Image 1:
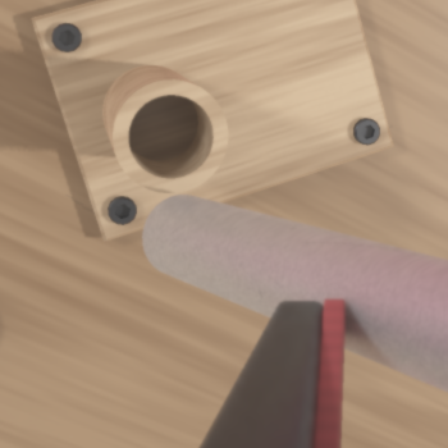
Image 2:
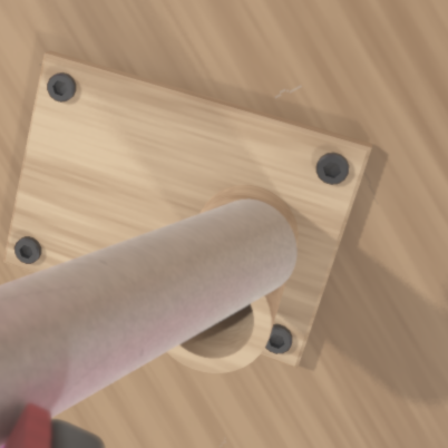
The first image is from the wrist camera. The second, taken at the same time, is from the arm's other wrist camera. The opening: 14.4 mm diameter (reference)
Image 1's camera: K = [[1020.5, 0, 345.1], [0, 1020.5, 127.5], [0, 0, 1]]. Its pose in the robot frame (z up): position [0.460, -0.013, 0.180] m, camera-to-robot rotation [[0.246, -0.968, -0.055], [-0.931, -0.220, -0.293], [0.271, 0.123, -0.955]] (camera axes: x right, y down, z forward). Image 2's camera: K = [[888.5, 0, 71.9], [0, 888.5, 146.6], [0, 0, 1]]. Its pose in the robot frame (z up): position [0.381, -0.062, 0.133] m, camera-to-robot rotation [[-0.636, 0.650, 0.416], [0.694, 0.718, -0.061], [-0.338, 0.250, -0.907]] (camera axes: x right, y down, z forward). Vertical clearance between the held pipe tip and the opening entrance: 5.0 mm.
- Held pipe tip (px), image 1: (180, 235)
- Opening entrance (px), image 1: (171, 136)
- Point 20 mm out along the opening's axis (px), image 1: (185, 154)
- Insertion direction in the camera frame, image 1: [-0.27, -0.12, 0.95]
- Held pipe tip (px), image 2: (251, 246)
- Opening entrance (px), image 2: (207, 316)
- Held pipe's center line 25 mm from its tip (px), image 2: (161, 287)
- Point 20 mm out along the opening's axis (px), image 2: (178, 378)
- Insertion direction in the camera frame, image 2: [0.34, -0.25, 0.91]
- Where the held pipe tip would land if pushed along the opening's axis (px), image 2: (256, 234)
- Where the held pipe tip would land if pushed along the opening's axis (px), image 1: (177, 228)

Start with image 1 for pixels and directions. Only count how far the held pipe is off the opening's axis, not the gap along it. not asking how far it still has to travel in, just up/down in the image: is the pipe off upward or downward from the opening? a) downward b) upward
a

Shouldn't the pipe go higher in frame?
Yes

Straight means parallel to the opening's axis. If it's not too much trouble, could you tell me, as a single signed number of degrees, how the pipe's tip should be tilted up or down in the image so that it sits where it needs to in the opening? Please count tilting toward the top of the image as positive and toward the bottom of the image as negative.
+3°

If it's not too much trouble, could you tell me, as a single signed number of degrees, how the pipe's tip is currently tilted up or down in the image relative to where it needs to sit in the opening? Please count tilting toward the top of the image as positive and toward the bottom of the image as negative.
-3°

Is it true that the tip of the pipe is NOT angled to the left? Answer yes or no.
no
